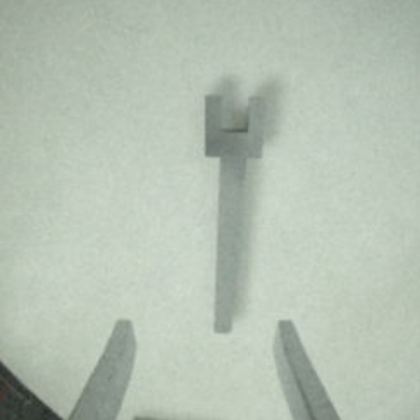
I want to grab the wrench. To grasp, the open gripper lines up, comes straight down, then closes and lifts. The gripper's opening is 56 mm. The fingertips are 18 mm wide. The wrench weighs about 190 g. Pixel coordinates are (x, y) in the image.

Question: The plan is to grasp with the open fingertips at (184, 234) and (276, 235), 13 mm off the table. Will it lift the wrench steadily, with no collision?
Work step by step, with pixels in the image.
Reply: Way in: clear.
Between the pads: nothing. They close 4 mm short of it.
Answer: No
